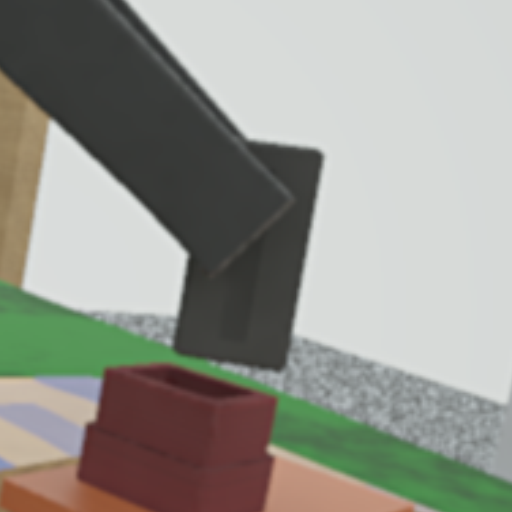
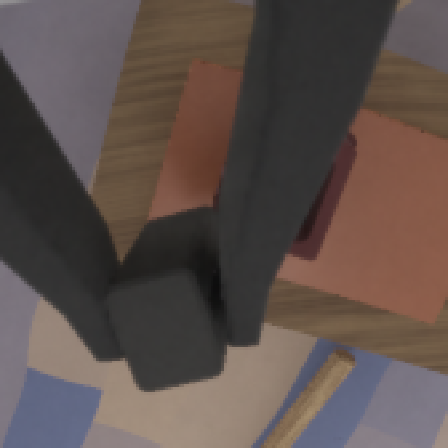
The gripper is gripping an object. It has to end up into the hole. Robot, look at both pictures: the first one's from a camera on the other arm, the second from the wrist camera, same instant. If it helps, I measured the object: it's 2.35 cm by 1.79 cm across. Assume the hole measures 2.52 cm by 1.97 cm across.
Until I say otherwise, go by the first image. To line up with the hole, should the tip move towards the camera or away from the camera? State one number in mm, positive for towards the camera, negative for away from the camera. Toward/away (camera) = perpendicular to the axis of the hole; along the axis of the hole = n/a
-25.4
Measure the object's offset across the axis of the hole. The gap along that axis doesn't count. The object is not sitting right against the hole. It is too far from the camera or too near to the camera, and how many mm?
Too near to the camera, by 25.4 mm.
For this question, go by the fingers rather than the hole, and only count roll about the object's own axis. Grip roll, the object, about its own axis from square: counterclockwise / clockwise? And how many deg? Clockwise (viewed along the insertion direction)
Counterclockwise, 11°
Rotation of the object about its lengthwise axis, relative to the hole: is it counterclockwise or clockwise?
Counterclockwise
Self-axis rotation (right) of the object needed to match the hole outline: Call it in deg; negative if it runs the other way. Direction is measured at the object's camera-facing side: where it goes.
-31
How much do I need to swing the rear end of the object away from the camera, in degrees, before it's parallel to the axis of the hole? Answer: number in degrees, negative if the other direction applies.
3
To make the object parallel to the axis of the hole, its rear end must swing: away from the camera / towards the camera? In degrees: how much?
Away, 3°
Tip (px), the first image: (228, 355)
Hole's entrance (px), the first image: (191, 381)
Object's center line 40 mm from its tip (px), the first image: (261, 165)
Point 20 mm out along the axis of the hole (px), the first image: (207, 298)
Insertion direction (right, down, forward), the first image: [-0.16, 0.97, 0.16]
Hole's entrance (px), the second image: (285, 191)
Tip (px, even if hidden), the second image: (191, 255)
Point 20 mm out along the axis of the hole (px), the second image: (290, 212)
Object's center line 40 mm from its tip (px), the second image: (166, 323)
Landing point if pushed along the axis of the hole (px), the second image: (194, 240)
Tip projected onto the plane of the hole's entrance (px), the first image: (218, 411)
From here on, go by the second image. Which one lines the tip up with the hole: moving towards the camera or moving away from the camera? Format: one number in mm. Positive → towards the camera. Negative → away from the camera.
13.7
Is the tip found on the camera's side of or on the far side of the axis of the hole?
Far side
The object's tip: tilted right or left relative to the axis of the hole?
Right
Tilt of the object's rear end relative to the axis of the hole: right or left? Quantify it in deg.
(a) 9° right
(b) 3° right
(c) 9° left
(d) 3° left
d
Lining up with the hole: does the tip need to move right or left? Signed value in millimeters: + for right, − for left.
22.4
